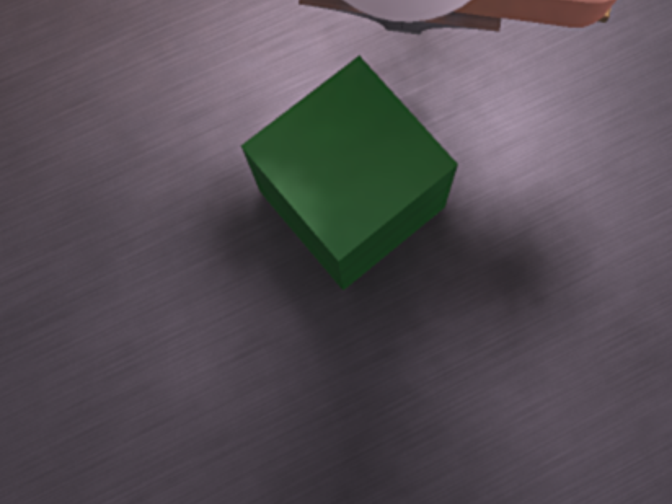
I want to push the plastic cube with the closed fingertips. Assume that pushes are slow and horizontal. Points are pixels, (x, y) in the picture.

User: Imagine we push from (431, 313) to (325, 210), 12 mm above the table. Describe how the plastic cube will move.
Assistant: It slides, and turns clockwise by about 45° (seen from above).
